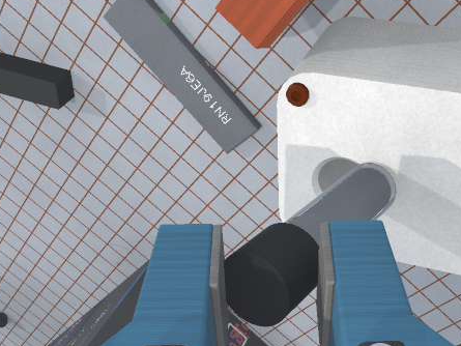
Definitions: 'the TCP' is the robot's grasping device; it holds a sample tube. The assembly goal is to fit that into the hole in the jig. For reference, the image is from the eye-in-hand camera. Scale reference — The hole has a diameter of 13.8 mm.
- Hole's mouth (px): (342, 185)
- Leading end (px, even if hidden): (372, 187)
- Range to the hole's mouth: 17.0 cm
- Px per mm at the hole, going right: 4.0
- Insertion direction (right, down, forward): [0.35, -0.66, 0.66]
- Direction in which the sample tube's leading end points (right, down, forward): [0.51, -0.48, 0.71]
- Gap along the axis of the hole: 1.6 mm
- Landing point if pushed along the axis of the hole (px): (374, 183)
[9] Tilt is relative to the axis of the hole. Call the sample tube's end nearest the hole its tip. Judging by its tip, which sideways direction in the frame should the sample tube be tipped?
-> Left
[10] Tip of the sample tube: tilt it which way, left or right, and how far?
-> 13° to the left
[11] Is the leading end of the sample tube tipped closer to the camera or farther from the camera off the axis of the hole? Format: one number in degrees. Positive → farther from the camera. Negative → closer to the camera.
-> 6
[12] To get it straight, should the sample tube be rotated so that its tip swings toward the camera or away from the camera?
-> Toward the camera
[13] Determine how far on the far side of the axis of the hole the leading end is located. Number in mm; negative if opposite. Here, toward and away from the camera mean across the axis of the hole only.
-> -4.7
